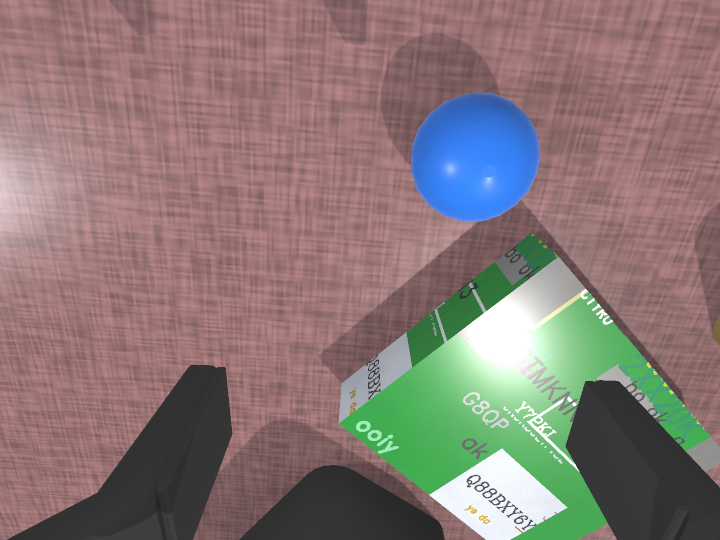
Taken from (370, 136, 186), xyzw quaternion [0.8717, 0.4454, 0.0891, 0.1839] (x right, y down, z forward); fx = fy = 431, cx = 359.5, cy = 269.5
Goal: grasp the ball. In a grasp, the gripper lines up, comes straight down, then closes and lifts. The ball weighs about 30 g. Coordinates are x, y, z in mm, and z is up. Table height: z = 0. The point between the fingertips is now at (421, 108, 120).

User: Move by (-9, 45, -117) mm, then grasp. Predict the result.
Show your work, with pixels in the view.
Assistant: Open fingertips: (376, 144) and (539, 151)
Their height above the table: 3 mm
Way in: clear.
The fingers overlap it by 43 mm from their tips.
Width at the pads: 45 mm
Once gripped, the pads press on it head-on.
Weight: about 30 g
Center of mass: (472, 159), 2 mm horizontally from the middle of where it's gripped
The pads can hold that.
Answer: It's held firmly, and lifts cleanly.

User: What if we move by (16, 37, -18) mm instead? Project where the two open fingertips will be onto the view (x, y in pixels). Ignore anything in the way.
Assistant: (422, 313) and (719, 325)

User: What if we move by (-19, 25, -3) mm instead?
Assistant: (267, 248) and (655, 264)

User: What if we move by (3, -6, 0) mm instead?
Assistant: (217, 424) and (552, 436)

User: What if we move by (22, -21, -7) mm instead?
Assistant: (235, 484) and (518, 494)

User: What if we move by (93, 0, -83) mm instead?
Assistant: (429, 410) and (580, 416)
